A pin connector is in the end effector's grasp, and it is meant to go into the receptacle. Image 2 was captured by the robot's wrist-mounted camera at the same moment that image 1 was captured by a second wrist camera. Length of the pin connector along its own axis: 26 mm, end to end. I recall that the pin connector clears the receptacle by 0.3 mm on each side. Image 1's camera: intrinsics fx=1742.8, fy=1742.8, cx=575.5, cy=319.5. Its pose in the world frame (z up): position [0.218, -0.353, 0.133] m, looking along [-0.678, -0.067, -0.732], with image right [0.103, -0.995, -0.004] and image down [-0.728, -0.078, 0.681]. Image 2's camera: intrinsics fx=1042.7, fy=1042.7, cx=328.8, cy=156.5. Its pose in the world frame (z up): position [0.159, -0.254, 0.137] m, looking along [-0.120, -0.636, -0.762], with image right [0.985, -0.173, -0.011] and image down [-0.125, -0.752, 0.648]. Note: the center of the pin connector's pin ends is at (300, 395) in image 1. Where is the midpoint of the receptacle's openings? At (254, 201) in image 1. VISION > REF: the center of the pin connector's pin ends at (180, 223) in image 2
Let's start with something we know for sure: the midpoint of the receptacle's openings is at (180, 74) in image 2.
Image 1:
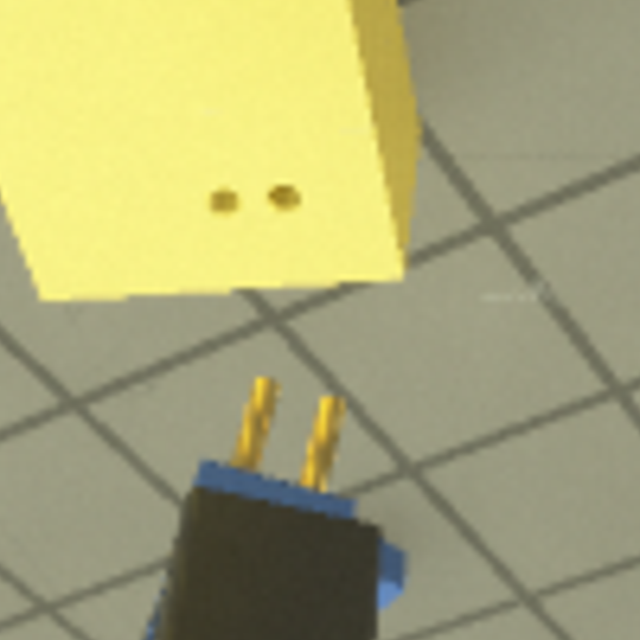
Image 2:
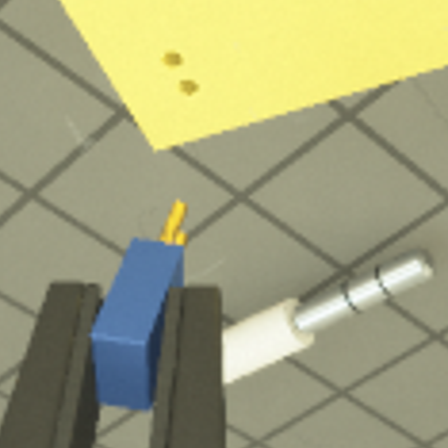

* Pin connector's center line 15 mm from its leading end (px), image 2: (147, 306)

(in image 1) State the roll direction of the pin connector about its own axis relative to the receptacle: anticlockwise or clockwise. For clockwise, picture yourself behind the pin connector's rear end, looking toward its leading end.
Clockwise

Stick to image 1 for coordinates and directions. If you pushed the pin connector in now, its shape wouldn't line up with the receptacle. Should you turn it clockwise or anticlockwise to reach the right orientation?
Turn it anticlockwise.
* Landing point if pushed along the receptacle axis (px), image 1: (333, 198)
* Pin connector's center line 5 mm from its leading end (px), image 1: (286, 448)
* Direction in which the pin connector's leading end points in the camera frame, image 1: [0.10, -0.75, 0.65]

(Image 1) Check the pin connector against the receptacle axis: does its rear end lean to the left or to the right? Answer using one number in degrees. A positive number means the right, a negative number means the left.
-4
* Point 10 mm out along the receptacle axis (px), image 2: (171, 119)

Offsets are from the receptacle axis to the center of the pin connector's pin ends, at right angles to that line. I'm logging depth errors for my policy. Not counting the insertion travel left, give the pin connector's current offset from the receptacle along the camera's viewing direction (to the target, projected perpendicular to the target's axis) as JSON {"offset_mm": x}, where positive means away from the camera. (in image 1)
{"offset_mm": -2.1}

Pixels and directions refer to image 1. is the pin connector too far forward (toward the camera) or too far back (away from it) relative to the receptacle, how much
too far forward, 2.1 mm
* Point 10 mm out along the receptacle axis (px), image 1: (237, 280)
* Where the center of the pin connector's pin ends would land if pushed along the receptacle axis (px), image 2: (199, 110)

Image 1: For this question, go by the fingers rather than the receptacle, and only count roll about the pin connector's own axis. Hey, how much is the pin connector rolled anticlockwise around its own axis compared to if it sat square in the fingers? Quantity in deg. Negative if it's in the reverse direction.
0
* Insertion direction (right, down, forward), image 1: [0.00, -0.68, 0.73]

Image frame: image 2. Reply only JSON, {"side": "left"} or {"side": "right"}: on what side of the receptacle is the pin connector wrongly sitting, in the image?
{"side": "right"}

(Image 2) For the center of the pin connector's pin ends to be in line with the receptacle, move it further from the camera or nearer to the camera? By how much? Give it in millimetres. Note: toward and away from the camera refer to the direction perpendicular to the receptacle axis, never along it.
5.6 mm nearer

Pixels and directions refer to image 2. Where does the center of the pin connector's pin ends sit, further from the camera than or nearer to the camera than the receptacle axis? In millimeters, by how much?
5.6 mm further
